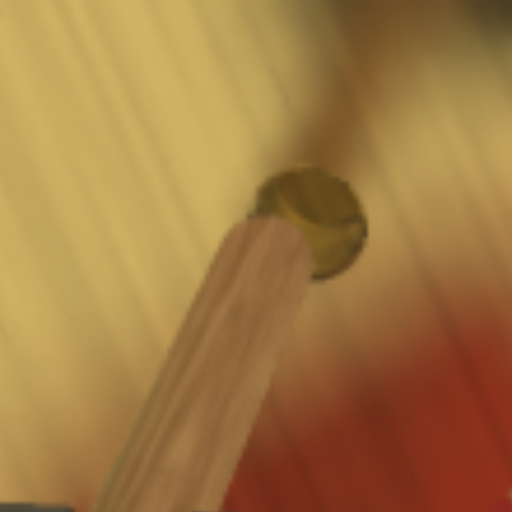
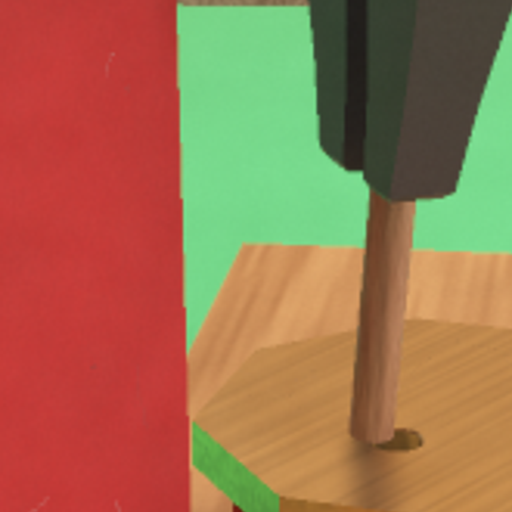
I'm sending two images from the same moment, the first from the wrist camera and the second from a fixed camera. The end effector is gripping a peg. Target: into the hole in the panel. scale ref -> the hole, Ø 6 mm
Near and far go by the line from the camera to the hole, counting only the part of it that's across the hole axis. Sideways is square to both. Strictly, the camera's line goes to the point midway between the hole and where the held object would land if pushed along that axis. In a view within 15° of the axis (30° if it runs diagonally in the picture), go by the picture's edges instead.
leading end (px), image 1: (265, 262)
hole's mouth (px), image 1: (307, 224)
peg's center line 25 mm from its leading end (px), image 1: (165, 488)
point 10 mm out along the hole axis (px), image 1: (264, 312)
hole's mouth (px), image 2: (396, 439)
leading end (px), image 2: (371, 433)
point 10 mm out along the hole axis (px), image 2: (397, 359)
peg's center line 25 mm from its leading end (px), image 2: (389, 230)
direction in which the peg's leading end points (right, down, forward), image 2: [-0.06, 0.90, 0.43]
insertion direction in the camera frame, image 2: [0.02, 0.91, 0.41]
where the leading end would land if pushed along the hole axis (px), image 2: (371, 435)
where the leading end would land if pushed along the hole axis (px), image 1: (266, 259)
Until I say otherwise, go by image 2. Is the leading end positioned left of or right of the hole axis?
left
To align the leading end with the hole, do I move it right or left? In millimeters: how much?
right, 3.0 mm
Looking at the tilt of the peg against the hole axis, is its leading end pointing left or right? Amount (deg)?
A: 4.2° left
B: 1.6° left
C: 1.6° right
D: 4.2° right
A
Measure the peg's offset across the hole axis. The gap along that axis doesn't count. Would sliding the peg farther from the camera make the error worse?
Yes
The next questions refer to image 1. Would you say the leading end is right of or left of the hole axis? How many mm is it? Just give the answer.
left, 1.1 mm
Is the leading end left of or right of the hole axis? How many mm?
left, 1.1 mm
